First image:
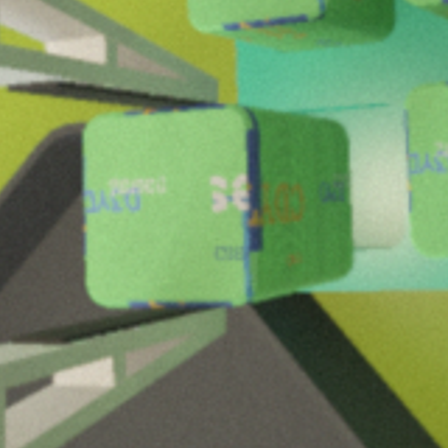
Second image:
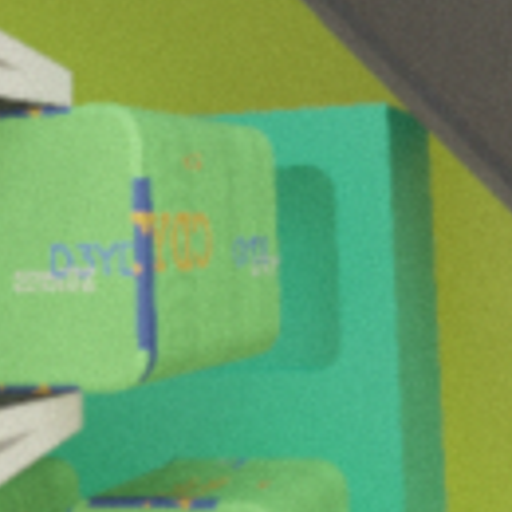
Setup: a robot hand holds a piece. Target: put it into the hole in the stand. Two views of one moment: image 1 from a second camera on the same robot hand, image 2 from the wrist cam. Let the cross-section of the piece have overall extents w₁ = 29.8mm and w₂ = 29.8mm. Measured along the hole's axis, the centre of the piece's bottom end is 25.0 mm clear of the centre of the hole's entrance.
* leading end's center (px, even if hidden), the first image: (280, 201)
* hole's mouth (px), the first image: (336, 178)
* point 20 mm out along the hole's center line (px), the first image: (291, 178)
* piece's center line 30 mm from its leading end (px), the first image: (195, 205)
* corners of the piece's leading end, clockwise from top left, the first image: (212, 132), (346, 122), (352, 275), (216, 277)
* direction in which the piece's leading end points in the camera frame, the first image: [0.34, 0.04, 0.94]
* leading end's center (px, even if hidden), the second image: (174, 243)
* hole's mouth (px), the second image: (241, 270)
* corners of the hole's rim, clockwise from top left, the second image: (145, 174), (334, 163), (342, 370), (151, 373)
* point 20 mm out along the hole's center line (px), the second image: (190, 274)
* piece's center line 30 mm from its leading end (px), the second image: (58, 248)
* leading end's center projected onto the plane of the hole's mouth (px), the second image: (239, 241)
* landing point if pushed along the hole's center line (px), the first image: (337, 198)

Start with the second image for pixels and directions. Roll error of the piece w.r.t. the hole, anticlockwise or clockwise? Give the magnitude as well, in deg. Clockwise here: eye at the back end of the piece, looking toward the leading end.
0 deg

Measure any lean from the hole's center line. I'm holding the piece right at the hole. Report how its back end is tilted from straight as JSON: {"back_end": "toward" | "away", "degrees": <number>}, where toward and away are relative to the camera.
{"back_end": "away", "degrees": 3}

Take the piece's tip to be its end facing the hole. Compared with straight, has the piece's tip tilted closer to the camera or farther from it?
Closer to the camera.
